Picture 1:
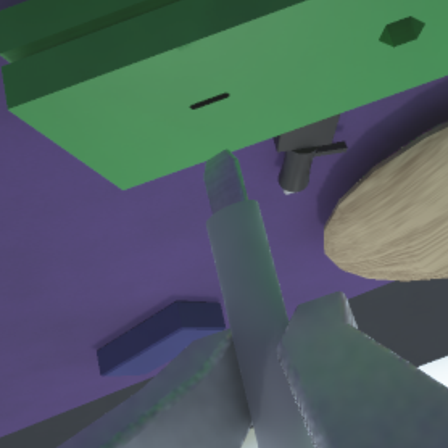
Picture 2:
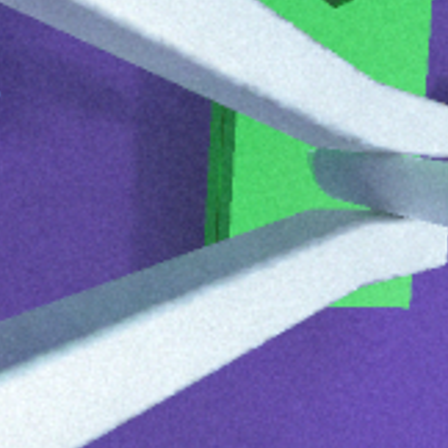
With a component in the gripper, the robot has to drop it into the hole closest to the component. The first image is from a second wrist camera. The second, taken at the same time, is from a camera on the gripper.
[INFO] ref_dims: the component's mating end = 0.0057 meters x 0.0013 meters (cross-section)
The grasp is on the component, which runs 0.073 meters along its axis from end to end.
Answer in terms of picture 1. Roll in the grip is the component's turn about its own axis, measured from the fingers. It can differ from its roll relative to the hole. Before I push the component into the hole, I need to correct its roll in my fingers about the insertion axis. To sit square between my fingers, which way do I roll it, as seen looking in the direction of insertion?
Clockwise
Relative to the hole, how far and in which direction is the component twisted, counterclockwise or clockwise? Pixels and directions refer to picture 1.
It's twisted 22.8° counterclockwise.
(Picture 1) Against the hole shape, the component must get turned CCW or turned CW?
CW
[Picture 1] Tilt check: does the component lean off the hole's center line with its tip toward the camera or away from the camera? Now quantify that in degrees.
Away, 0.2 deg
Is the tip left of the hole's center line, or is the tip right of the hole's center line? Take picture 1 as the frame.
Left
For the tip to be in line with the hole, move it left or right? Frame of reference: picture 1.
Right
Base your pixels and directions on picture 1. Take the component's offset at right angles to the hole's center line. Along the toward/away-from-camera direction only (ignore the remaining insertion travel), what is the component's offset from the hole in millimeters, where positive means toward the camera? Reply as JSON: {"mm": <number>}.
{"mm": 6}
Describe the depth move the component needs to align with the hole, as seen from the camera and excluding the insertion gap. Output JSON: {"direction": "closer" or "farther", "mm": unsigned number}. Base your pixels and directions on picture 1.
{"direction": "farther", "mm": 6}
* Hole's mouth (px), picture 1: [209, 101]
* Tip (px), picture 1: [217, 156]
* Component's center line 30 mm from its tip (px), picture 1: [272, 379]
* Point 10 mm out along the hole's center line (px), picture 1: [225, 163]
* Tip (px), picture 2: [312, 168]
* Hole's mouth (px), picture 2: [323, 170]
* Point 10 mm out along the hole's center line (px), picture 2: [345, 175]
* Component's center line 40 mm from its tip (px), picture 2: [419, 189]
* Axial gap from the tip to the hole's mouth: 12 mm
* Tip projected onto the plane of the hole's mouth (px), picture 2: [287, 163]
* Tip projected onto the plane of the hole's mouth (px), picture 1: [198, 80]
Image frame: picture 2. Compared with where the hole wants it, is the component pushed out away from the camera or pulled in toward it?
Pulled in
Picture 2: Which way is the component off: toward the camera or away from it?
Toward the camera, 6 mm.
